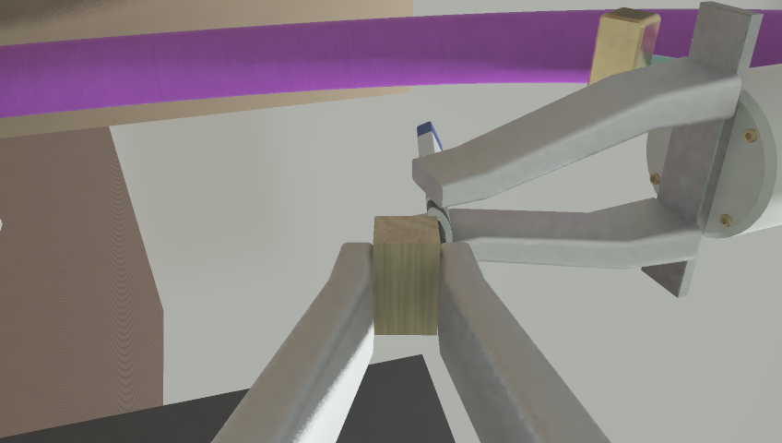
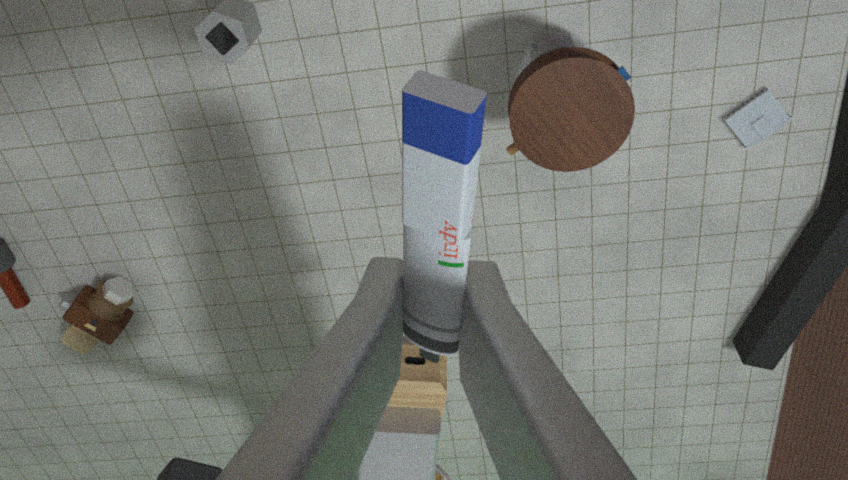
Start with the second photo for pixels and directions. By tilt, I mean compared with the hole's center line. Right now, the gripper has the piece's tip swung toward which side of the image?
Right
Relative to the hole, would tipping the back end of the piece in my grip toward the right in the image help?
Yes
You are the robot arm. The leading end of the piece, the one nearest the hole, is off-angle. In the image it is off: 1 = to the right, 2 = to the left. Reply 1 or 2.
1
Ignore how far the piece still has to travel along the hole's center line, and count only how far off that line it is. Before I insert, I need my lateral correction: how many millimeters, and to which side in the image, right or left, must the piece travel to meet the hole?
4 mm, left
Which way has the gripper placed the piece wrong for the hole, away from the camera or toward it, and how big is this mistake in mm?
Toward the camera, 12 mm.
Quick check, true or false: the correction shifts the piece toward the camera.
False
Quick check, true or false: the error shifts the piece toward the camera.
True
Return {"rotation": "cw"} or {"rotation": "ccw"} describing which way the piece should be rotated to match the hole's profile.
{"rotation": "ccw"}
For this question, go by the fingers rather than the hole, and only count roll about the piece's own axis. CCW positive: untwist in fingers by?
+25°
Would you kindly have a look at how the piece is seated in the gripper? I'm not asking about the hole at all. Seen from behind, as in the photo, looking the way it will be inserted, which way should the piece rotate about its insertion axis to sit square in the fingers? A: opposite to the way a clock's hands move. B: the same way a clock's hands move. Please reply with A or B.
A
